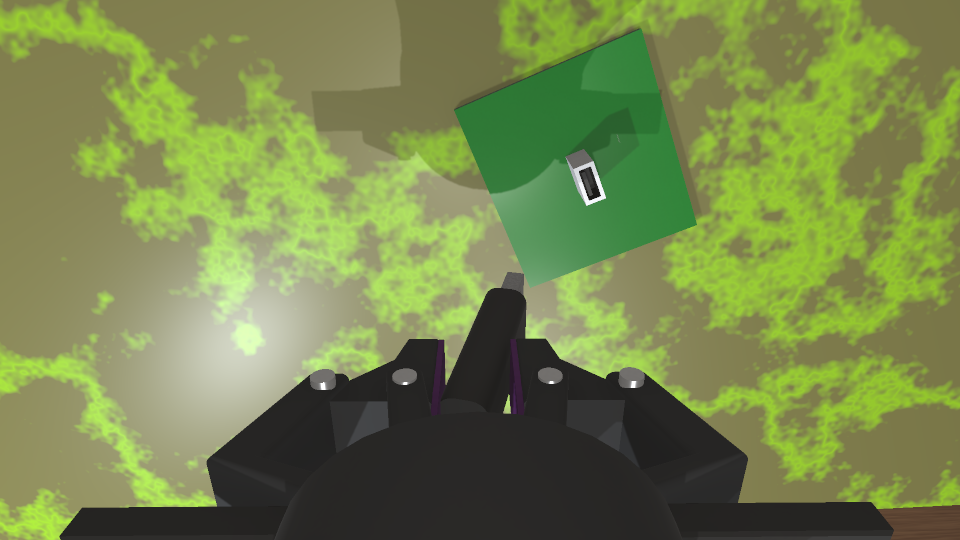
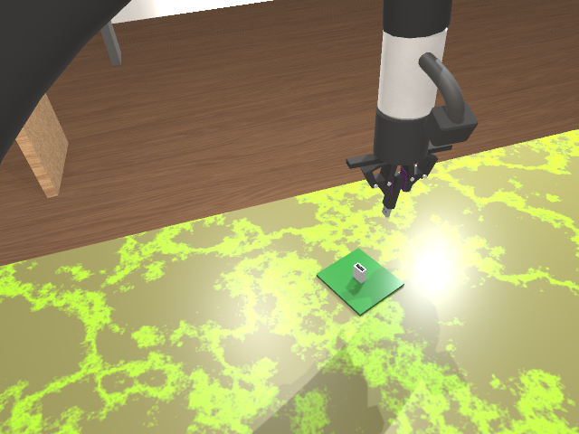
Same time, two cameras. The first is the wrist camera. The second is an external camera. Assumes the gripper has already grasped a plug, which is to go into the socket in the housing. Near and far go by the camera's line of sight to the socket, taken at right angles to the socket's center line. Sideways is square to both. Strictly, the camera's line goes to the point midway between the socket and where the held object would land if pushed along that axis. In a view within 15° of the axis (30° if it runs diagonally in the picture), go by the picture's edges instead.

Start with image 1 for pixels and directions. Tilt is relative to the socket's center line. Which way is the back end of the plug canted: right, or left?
It's canted left.

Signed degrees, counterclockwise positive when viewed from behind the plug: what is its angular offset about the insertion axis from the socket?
-23

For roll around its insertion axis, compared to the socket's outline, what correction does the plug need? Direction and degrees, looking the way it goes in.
Counterclockwise 23°

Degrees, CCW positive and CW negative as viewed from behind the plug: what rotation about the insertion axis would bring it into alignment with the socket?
23°

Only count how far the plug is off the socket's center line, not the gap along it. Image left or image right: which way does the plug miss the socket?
Image left
